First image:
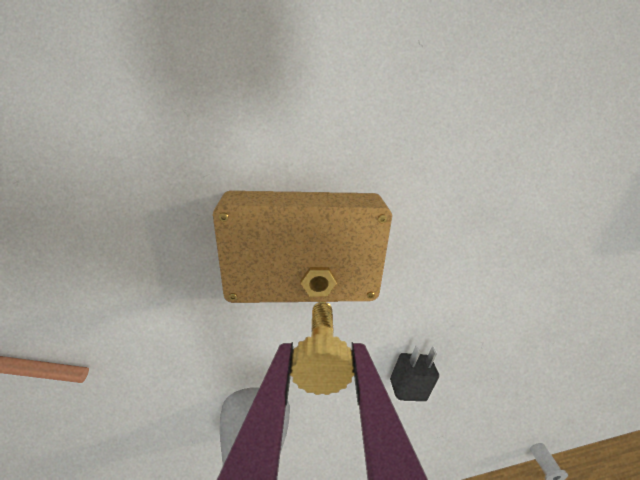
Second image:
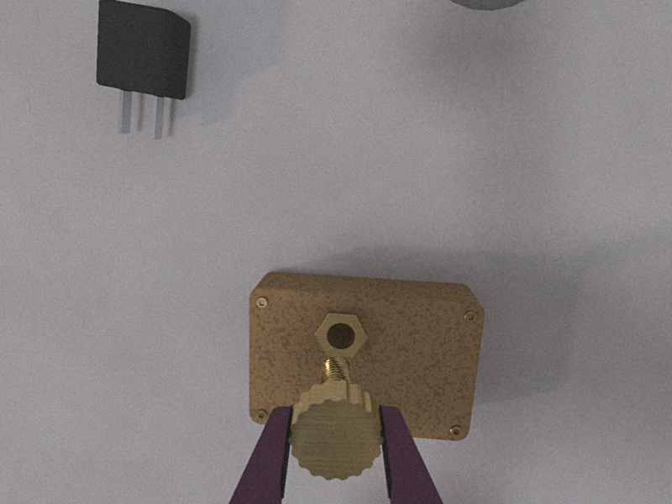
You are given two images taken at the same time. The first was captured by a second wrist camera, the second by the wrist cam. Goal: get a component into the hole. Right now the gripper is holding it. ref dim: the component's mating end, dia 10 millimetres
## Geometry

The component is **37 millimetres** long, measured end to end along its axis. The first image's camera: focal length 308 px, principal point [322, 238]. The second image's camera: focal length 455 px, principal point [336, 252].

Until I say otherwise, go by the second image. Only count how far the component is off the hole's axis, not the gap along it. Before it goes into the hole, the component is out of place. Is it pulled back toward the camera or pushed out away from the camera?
Pushed out
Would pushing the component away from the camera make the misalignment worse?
Yes
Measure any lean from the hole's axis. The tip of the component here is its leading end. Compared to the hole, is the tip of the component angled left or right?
Left.
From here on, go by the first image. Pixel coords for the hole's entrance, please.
[318, 284]
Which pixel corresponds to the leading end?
[322, 309]
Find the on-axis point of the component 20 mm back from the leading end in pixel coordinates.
[322, 340]
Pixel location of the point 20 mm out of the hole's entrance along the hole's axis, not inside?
[321, 308]
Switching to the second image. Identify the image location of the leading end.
[336, 368]
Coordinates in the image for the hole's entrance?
[340, 336]
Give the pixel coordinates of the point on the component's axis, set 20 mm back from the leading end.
[336, 402]
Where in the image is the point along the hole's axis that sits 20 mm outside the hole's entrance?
[337, 361]
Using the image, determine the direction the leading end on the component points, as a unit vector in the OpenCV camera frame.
[0.00, -0.25, 0.97]
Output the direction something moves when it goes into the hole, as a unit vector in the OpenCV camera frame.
[0.07, -0.24, 0.97]
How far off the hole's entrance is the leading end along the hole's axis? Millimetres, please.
21.9 mm
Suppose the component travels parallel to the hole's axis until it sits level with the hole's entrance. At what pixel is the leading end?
[340, 339]
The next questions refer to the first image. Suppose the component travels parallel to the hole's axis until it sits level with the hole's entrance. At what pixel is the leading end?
[319, 281]
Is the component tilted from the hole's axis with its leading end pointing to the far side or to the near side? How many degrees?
1° to the far side
